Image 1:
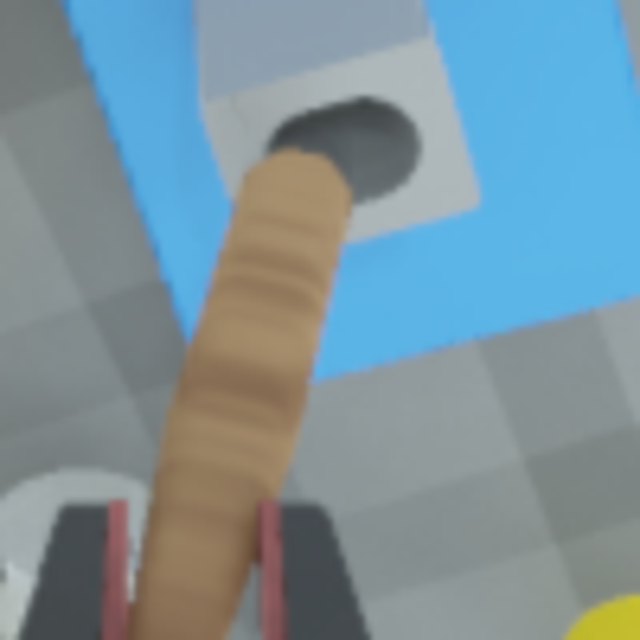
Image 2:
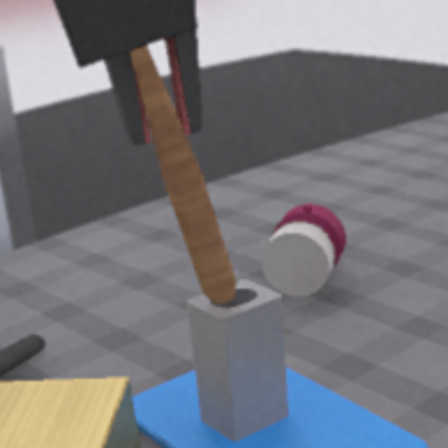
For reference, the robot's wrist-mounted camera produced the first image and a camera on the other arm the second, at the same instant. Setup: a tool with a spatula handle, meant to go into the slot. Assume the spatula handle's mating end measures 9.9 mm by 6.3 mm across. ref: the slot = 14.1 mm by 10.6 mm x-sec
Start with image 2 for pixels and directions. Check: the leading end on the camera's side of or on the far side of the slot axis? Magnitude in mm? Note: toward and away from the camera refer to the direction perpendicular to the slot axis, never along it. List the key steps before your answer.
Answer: Image 2: leading end at [223, 299], slot at [234, 297]
Image 1: leading end at [303, 170], slot at [341, 155]
Let g be the gap along the axis, d the offset away from image 2's camera, and s the offset to the right in image 2
s ≈ -3.0 mm
In image 2 it looks -0.1 mm out along the axis: 0.91 g + 0.41 d = -0.1
In image 1 it looks 0.7 mm out along the axis: 0.49 g - 0.76 d + 0.43 s = 0.7
Solving: g = 0.8 mm, d = -2.1 mm
Answer: 2.1 mm to the camera's side
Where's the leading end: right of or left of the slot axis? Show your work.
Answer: Leading end at [223, 299], slot at [234, 297]
Gap along the axis ≈ 0.8 mm
Pushed straight in, it lands at [223, 301]
Its miss has a component of 10.7 px left
Scale that way ≈ 3.61 px/mm
Offset = 10.7 / 3.61 = 3.0 mm
Answer: left
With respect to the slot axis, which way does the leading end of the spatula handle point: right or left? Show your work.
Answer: Leading end at [223, 299]
50 mm back along its center line: [168, 136]
If it were straight, that would be at [206, 122]
The difference has a component of 38.0 px left
At about 3.99 px/mm, that's 38.0 / 3.99 = 9.5 mm
Its rear end leans asin(9.5 / 50) = 11° that way, so its leading end points right
Answer: right
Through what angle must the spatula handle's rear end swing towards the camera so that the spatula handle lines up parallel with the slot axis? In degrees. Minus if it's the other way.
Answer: -7
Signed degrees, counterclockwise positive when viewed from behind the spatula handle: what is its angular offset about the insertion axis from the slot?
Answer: -27
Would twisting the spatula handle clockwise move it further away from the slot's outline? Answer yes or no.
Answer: Yes
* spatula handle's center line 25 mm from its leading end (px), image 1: [256, 338]
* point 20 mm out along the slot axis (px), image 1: [364, 275]
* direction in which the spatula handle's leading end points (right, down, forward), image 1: [0.23, -0.54, 0.81]
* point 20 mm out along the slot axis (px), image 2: [228, 230]
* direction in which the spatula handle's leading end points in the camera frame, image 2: [0.28, 0.73, 0.62]
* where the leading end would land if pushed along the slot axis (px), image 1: [302, 166]
